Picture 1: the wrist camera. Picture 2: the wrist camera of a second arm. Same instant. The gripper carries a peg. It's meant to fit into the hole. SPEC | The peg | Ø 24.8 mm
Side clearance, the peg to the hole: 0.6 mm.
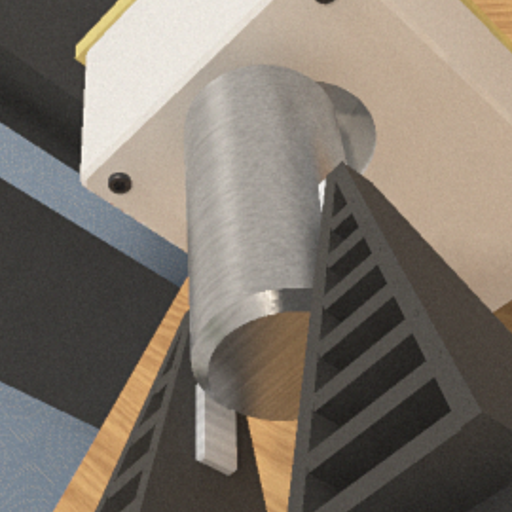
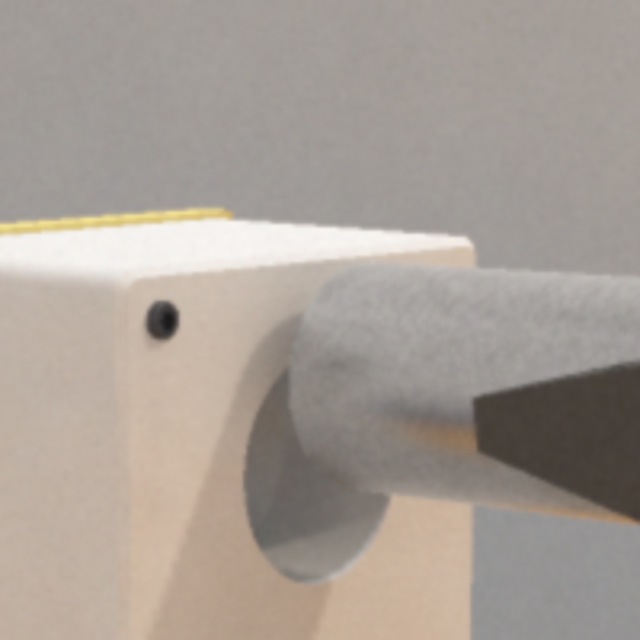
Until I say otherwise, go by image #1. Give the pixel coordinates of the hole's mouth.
(301, 146)
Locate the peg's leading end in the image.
(259, 124)
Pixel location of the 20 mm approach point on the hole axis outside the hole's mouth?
(315, 222)
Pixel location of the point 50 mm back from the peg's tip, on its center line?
(287, 351)
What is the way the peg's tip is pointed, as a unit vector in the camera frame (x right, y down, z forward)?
[-0.09, -0.71, 0.69]
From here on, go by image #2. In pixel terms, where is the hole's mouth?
(322, 467)
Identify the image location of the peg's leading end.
(351, 375)
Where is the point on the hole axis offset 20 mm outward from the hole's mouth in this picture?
(464, 487)
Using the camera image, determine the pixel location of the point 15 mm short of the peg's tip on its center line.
(458, 385)
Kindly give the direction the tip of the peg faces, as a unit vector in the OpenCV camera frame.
[-0.76, -0.13, 0.64]
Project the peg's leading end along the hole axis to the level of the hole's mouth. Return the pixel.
(324, 372)
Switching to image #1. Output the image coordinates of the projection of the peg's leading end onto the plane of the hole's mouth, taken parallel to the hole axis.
(257, 110)
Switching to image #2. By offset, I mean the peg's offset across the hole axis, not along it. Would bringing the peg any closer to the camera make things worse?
Yes
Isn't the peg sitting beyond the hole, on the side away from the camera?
No
